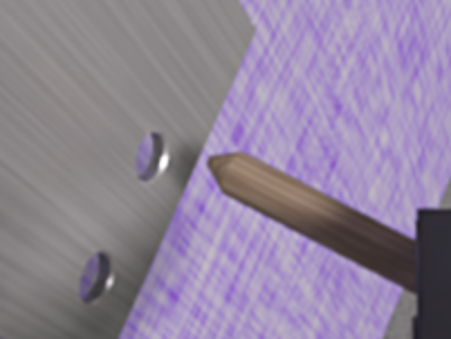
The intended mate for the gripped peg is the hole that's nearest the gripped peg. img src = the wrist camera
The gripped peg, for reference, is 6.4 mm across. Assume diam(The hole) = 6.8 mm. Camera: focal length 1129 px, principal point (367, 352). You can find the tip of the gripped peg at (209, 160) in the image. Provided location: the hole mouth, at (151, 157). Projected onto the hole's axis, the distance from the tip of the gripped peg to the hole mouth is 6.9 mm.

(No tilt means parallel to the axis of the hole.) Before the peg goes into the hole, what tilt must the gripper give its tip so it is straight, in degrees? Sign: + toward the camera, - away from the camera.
-8°

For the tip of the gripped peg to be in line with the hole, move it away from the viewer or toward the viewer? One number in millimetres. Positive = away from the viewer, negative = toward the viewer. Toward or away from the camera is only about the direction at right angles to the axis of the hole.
-3

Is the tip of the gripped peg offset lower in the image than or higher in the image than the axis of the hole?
Higher

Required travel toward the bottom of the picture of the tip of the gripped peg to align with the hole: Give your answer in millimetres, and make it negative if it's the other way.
2

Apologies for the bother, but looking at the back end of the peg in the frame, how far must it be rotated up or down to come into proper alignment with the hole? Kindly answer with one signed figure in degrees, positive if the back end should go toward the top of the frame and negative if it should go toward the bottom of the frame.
+10°
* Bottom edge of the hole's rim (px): (145, 182)
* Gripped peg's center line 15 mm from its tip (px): (306, 210)
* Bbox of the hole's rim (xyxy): [137, 132, 166, 182]
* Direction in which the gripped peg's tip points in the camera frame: [-0.87, -0.47, 0.15]
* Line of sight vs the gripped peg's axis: 70°
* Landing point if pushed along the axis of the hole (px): (165, 147)
